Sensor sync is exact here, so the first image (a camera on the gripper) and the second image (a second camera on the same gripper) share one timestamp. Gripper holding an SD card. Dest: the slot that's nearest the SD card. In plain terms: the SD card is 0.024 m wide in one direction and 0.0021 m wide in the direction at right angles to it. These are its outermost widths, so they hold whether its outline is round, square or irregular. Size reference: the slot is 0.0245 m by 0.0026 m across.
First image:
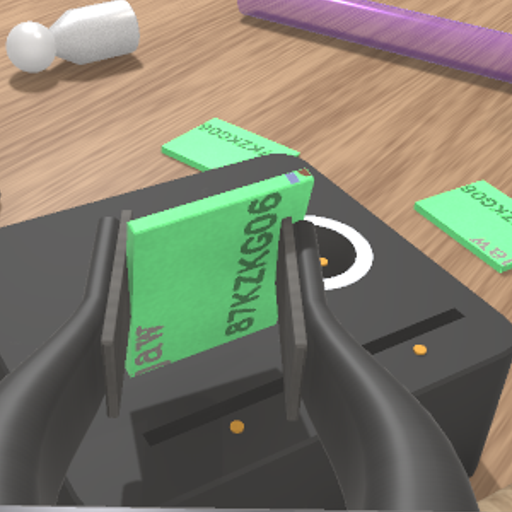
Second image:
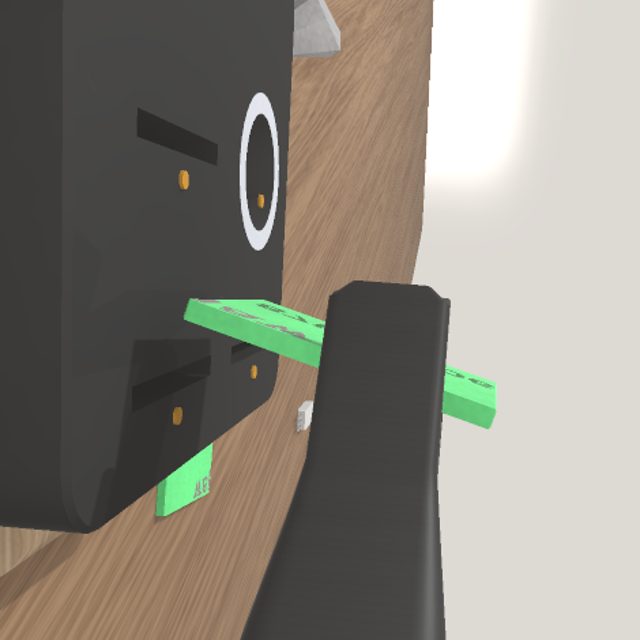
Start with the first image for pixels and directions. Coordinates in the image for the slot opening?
[222, 409]

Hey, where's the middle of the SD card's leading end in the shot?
[202, 345]

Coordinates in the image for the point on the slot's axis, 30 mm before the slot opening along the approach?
[228, 239]

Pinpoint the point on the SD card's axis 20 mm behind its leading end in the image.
[214, 261]

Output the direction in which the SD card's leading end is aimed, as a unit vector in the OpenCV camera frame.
[-0.09, 0.59, 0.80]

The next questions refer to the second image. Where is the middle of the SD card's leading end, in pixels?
[226, 307]

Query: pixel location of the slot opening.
[176, 380]

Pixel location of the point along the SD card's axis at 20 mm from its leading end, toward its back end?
[392, 366]

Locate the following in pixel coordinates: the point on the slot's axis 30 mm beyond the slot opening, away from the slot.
[440, 401]

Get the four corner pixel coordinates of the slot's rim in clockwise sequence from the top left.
[132, 386], [211, 355], [210, 375], [131, 413]

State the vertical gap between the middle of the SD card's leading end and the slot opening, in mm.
5.0

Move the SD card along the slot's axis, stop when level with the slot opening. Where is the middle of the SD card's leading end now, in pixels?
[183, 304]

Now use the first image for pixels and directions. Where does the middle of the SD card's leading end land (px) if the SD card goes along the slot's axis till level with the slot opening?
[201, 369]

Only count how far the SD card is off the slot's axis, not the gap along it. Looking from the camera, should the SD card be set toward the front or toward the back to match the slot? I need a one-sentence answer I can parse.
It should be set toward the front.

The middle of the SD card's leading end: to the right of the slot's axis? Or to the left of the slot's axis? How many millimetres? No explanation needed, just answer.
3.2 mm left

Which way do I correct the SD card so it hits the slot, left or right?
right

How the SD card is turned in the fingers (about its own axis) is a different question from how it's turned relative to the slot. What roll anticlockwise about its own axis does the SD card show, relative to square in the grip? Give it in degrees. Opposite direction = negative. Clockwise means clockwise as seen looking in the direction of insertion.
26.9

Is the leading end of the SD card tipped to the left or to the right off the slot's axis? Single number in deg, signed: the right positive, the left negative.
-4.4

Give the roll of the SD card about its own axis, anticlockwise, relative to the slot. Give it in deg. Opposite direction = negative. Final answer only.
-2.6

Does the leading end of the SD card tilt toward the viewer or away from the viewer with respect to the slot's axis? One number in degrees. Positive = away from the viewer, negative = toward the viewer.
14.7

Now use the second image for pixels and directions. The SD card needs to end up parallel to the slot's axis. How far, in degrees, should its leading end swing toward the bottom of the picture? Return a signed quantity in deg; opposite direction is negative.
15.2

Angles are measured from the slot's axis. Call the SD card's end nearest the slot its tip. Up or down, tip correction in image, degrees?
Down 15.2°
